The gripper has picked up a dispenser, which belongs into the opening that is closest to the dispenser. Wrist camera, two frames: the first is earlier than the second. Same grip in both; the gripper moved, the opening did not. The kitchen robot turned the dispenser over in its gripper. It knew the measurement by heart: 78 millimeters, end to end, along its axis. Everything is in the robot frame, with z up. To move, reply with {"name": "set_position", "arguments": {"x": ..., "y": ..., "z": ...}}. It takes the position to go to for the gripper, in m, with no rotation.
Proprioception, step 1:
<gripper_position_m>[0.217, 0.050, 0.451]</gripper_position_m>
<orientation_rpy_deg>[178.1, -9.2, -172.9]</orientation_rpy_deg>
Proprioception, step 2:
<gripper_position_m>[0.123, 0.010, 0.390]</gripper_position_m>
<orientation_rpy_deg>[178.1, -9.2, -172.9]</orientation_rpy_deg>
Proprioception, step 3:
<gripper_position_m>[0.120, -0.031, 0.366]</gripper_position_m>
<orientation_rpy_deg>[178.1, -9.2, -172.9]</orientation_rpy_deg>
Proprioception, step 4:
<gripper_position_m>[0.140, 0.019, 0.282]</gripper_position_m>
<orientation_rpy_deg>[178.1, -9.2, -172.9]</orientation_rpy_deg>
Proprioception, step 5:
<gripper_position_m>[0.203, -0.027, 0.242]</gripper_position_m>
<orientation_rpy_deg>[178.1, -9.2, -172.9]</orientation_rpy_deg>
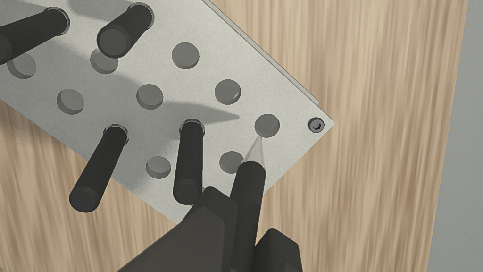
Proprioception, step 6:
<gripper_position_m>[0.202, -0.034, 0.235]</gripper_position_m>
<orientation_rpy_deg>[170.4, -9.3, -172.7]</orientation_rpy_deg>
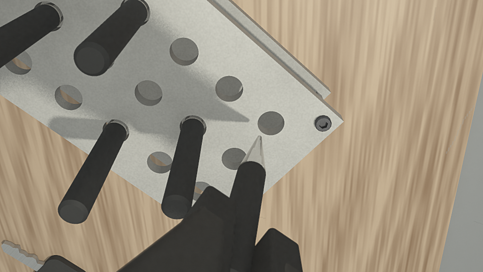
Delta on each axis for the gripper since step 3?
[0.082, -0.003, -0.131]
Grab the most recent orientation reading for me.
[170.4, -9.3, -172.7]
